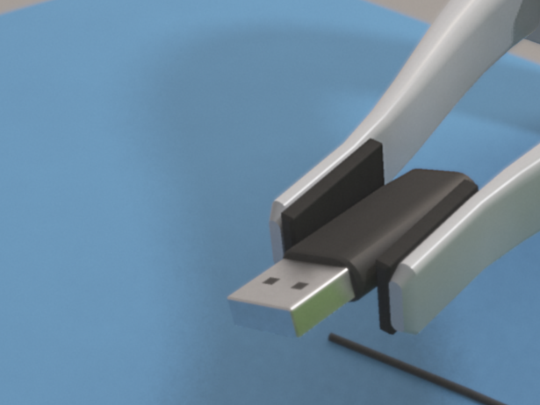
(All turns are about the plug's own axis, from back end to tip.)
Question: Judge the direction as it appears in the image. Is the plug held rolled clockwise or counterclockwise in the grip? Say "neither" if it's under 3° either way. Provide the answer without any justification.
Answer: counterclockwise
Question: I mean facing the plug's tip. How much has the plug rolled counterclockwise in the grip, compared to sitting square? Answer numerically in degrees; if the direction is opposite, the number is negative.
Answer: 19
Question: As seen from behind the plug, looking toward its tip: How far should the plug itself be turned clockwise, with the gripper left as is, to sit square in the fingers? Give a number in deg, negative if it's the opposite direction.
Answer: -19
